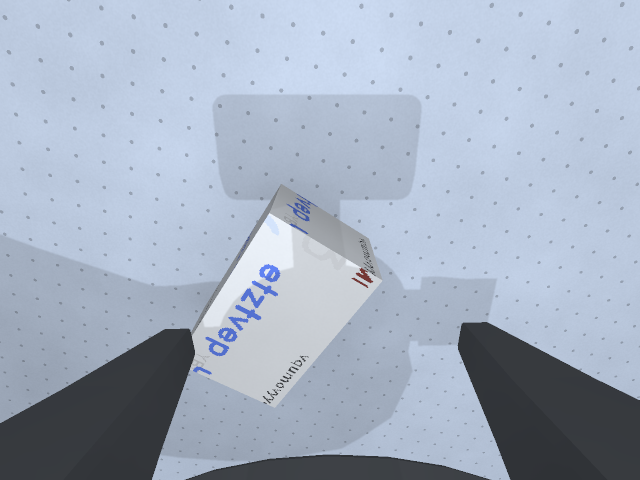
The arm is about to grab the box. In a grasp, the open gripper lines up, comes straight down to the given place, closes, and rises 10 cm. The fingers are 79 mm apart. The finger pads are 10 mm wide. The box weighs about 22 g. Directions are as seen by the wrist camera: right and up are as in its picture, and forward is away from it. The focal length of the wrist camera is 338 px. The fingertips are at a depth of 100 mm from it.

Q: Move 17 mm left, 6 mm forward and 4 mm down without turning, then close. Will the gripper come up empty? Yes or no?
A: Yes

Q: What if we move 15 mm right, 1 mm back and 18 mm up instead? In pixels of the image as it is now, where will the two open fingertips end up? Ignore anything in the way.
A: [243, 280] and [513, 274]

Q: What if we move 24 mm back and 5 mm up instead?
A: [151, 351] and [503, 343]

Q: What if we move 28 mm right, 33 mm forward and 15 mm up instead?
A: [296, 278] and [497, 273]
